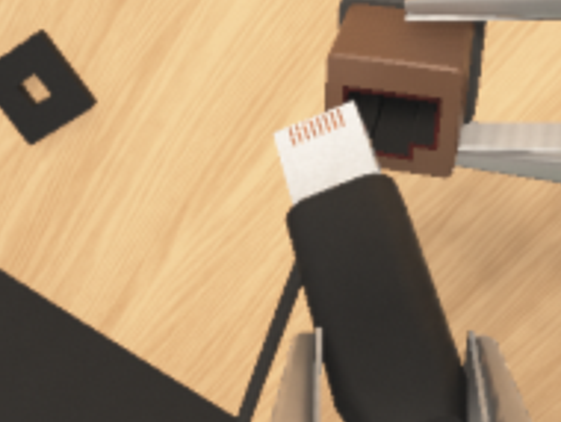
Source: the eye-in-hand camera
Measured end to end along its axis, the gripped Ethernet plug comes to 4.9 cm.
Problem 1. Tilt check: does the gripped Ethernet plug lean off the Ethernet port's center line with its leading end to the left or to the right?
Left
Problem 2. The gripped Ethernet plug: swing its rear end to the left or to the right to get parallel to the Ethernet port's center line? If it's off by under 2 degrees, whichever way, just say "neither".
Left
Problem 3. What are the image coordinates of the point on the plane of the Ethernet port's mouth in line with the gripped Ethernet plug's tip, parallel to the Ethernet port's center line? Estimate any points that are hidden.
(324, 119)
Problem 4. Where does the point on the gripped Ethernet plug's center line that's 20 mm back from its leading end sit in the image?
(355, 241)
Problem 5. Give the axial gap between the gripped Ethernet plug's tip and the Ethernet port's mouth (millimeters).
3
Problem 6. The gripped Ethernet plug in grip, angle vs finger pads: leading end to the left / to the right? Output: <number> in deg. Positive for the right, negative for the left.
-13
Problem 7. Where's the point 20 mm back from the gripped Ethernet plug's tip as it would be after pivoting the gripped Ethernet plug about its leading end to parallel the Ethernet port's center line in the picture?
(286, 217)
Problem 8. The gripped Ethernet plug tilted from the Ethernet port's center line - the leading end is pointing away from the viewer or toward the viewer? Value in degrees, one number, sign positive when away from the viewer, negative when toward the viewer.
-6
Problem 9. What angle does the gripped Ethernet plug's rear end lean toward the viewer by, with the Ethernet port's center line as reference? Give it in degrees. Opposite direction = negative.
-6
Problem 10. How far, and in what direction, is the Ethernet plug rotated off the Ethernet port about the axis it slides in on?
20 degrees counterclockwise
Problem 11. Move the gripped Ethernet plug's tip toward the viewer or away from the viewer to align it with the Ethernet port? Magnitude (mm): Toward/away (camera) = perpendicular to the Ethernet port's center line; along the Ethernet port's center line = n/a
4 mm toward
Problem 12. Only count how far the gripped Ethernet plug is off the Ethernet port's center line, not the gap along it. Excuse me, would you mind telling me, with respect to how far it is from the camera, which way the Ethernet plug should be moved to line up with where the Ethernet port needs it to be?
Nearer the camera
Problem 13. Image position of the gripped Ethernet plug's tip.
(320, 130)
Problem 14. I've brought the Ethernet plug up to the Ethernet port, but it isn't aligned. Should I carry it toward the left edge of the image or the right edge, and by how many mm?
The right edge, 9 mm
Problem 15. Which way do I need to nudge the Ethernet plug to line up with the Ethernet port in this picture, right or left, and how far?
Right, 9 mm
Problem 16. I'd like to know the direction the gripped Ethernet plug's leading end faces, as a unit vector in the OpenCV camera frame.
[-0.22, -0.82, 0.53]
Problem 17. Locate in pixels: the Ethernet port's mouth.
(390, 118)
